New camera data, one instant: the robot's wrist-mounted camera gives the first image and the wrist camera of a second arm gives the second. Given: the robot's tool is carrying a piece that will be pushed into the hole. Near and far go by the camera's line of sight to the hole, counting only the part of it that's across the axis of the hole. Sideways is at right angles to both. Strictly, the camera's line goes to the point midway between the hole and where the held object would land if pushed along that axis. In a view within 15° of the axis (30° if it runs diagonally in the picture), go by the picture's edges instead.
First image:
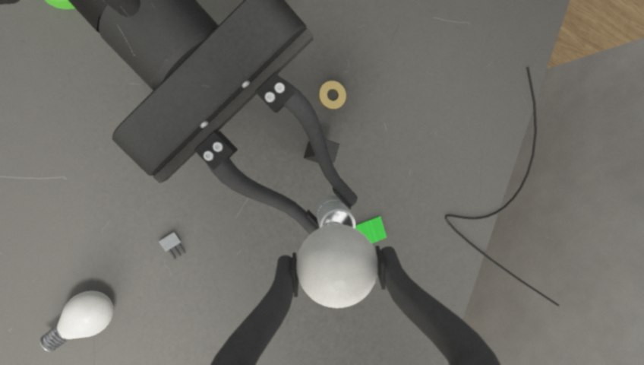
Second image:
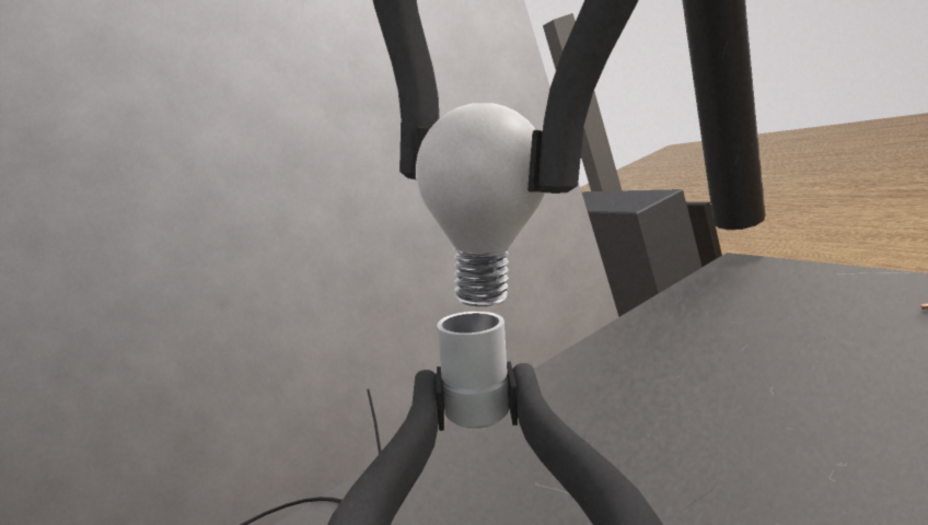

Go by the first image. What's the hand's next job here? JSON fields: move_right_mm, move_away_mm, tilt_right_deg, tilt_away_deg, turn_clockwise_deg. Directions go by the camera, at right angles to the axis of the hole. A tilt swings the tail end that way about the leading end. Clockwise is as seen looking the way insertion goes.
{"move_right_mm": 4.1, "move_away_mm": -0.1, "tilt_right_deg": 5, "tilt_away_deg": 1, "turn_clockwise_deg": 0}
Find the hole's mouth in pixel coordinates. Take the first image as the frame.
[337, 226]
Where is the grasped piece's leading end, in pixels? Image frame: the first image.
[333, 233]
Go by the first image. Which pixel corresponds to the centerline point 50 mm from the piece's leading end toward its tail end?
[338, 275]
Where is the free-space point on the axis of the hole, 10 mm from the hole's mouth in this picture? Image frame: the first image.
[340, 232]
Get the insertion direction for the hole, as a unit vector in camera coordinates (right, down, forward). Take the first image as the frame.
[-0.11, -0.24, 0.96]
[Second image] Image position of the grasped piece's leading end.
[480, 297]
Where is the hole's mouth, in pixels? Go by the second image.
[470, 322]
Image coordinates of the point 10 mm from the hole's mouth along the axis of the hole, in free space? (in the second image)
[468, 292]
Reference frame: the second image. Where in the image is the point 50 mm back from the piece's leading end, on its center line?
[482, 134]
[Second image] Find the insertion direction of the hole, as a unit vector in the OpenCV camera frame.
[0.07, 0.97, 0.24]
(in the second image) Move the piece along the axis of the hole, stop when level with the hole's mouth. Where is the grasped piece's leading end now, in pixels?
[482, 323]
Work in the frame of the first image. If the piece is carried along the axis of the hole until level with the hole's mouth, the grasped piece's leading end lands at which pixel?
[331, 228]
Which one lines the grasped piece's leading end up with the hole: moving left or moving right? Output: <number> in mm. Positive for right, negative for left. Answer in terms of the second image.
-3.9
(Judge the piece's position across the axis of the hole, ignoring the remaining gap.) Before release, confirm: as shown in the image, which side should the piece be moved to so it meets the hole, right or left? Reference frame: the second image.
Left
